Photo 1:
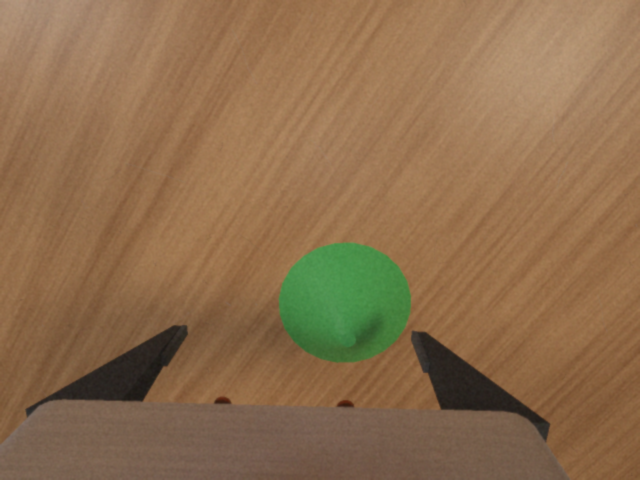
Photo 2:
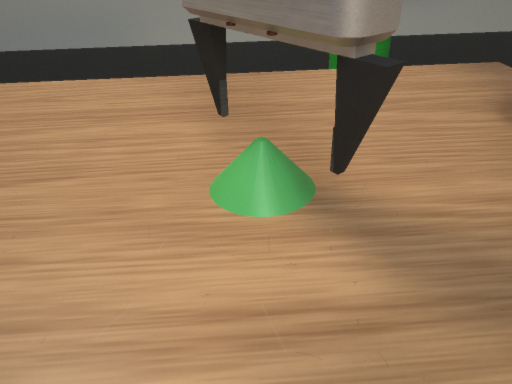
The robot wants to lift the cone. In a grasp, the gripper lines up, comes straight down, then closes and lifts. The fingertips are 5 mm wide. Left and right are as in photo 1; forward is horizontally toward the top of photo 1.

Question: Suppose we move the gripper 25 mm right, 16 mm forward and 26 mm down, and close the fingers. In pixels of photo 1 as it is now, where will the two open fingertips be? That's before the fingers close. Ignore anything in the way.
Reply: (253, 274) and (454, 279)

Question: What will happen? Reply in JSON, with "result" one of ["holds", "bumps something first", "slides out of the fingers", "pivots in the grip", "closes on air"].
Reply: {"result": "closes on air"}
